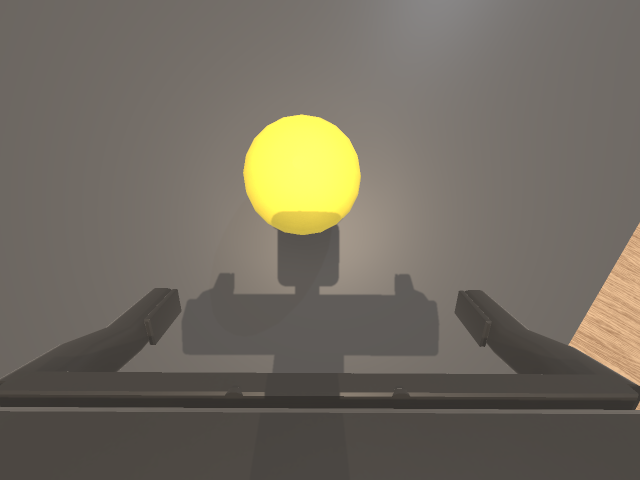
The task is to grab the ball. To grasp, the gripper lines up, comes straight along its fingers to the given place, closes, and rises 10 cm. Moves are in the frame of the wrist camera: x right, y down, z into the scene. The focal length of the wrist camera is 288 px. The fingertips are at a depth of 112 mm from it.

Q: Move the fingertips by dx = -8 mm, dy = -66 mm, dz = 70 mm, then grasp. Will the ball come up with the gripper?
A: Yes.

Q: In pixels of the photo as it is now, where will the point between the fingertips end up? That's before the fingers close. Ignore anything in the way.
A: (306, 173)

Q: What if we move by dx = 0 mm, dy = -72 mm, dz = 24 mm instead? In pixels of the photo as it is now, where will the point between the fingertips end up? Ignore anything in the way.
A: (318, 136)

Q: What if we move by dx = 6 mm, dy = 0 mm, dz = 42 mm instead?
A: (330, 284)

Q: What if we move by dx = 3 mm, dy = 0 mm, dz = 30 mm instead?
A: (325, 287)

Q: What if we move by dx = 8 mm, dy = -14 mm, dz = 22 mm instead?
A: (334, 260)

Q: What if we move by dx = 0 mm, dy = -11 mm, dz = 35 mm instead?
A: (318, 264)

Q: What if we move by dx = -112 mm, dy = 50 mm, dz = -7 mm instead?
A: (10, 443)

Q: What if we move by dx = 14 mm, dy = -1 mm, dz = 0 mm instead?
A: (355, 297)

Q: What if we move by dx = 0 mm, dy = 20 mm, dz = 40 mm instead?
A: (318, 321)
